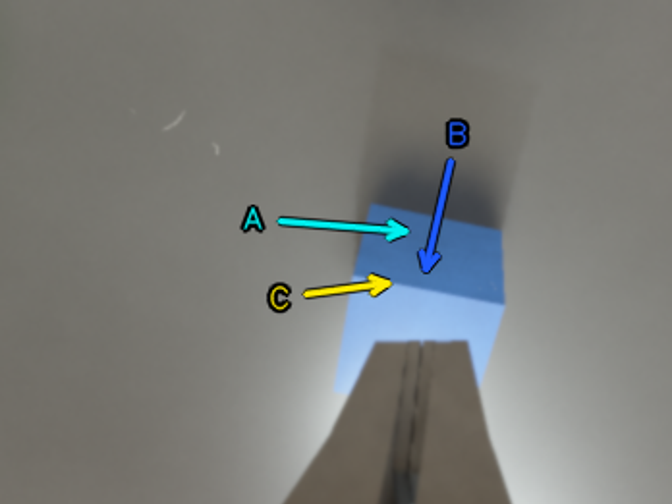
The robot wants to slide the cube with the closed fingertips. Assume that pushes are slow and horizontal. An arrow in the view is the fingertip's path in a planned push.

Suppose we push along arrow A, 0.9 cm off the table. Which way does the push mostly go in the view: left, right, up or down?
right

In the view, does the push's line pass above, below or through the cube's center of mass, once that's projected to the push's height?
Above it

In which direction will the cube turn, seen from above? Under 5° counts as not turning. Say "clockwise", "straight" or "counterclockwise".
clockwise
